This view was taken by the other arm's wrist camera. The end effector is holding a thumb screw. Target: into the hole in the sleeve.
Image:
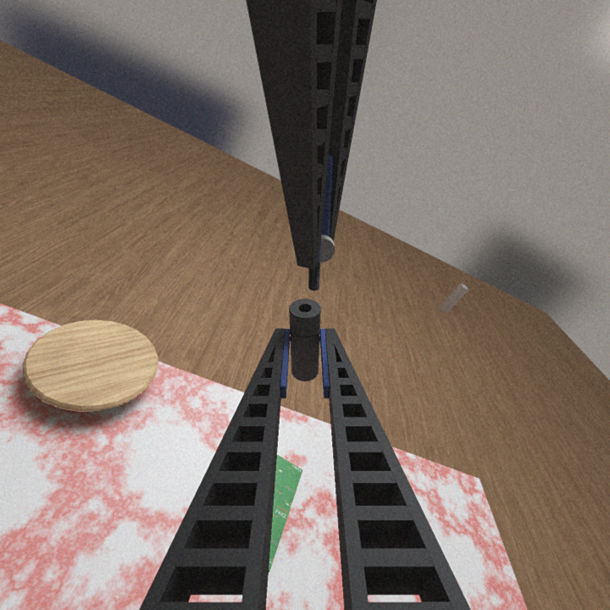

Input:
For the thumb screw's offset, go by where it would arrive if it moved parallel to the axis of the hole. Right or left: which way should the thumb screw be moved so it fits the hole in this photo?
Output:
left
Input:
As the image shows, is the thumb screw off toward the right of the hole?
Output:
Yes
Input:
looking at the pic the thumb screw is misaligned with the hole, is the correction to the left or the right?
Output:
to the left
